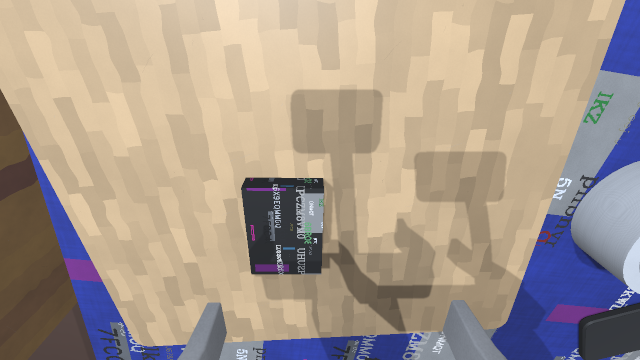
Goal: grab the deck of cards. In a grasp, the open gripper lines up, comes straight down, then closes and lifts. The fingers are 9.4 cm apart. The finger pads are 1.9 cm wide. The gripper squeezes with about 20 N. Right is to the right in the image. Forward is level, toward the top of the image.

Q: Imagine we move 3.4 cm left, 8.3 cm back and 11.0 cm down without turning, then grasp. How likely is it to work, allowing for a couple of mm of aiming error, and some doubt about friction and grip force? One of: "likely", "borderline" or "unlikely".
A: borderline

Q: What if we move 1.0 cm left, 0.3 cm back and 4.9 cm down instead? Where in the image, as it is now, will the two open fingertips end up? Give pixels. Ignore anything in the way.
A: [230, 247] and [394, 246]

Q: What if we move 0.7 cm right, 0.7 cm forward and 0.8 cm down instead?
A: [242, 290] and [457, 288]

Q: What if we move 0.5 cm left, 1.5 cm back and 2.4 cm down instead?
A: [231, 297] and [413, 295]
